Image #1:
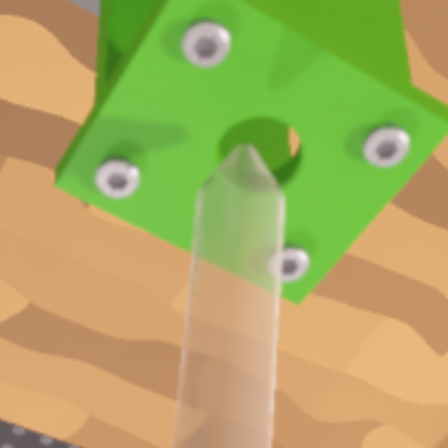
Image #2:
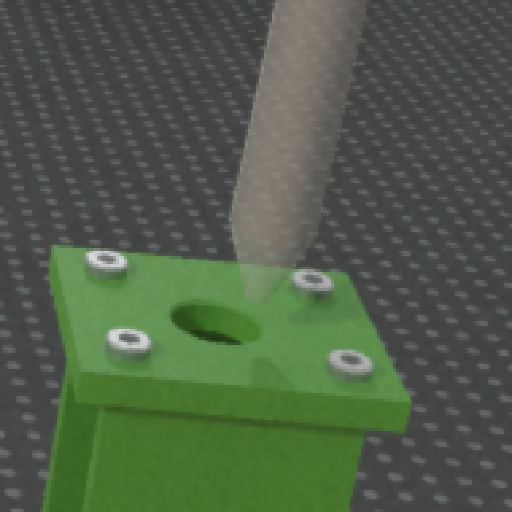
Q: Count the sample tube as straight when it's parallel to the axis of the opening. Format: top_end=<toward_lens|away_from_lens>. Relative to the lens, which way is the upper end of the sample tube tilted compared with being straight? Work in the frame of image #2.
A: top_end=away_from_lens
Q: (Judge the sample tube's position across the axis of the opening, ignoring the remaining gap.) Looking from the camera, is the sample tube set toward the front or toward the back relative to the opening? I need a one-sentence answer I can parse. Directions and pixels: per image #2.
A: It is set toward the front.
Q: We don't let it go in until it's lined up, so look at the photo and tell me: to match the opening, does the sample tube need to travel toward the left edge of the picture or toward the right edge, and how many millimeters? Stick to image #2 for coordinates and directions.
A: Toward the left edge, 3.8 mm
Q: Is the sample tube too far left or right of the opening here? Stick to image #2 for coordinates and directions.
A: right
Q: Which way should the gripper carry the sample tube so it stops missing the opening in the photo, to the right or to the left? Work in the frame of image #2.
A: It should carry it to the left.
